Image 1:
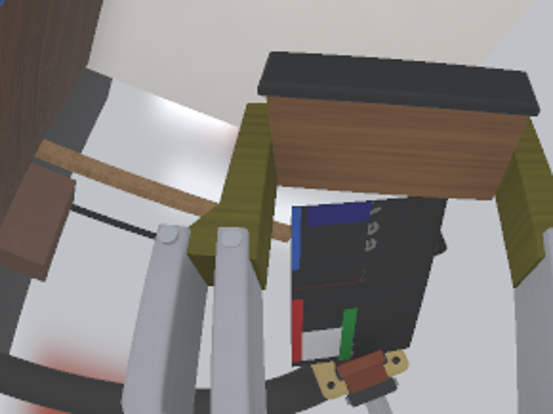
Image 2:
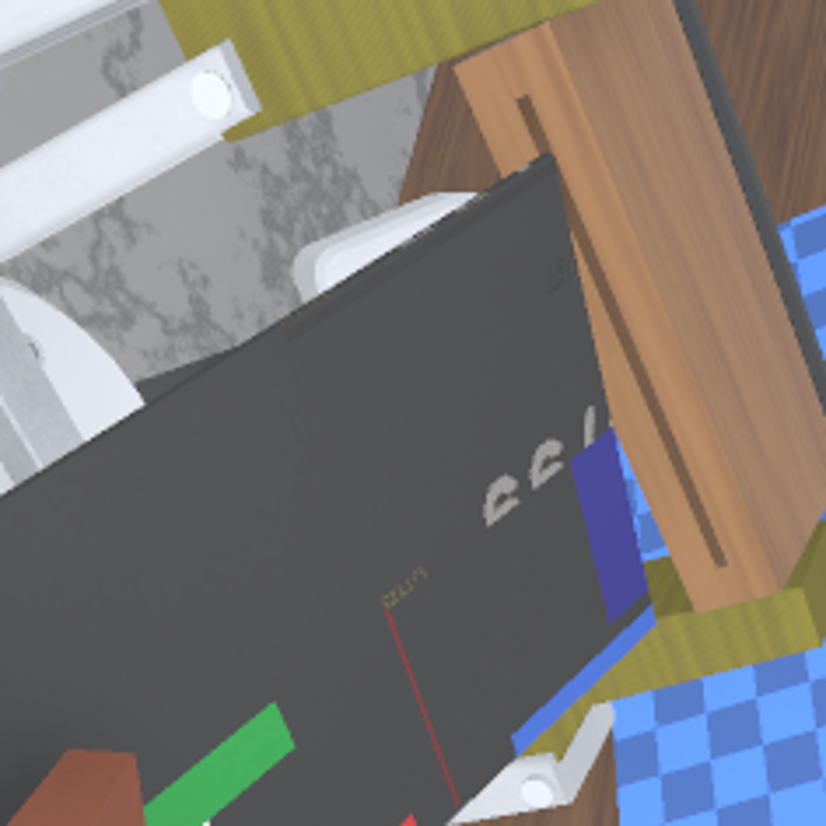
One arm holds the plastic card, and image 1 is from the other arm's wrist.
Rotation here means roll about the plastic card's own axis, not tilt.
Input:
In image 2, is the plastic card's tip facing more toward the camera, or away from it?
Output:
Away

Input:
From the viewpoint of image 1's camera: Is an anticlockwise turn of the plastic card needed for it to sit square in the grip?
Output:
Yes
